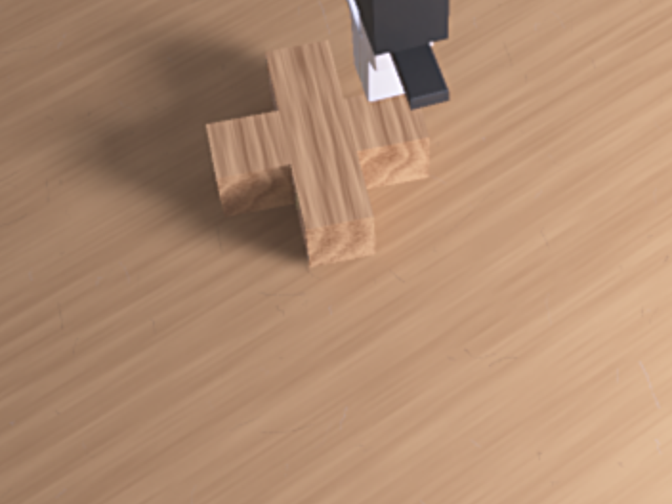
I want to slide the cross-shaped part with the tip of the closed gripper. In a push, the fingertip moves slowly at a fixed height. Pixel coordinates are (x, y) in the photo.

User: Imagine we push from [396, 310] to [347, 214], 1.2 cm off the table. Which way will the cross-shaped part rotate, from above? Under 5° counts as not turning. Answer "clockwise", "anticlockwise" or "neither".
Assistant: neither
